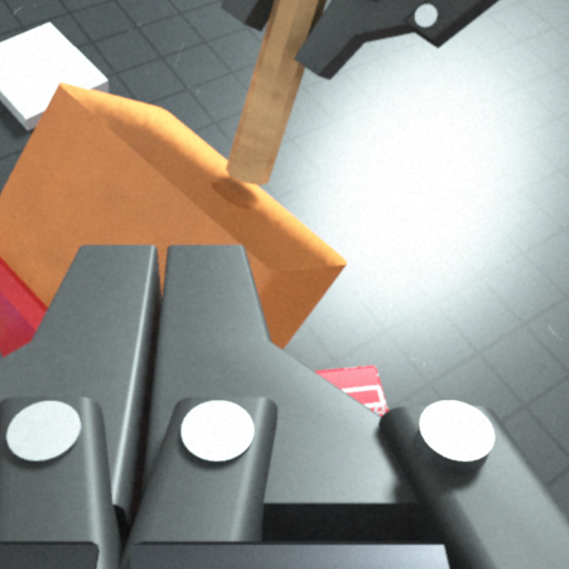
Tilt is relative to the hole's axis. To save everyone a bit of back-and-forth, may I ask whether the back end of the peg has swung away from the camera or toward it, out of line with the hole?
Toward
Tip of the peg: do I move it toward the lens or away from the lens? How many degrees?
Toward the lens, 6°
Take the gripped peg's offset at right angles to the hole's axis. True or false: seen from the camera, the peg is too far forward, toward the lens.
False
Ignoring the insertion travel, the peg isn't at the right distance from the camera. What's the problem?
It's too far from the camera.
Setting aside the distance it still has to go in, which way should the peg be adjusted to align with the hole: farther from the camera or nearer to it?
Nearer
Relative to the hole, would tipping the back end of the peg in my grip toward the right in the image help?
Yes
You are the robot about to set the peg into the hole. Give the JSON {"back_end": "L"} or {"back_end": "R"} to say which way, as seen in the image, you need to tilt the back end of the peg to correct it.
{"back_end": "R"}
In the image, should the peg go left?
Yes
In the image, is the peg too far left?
No
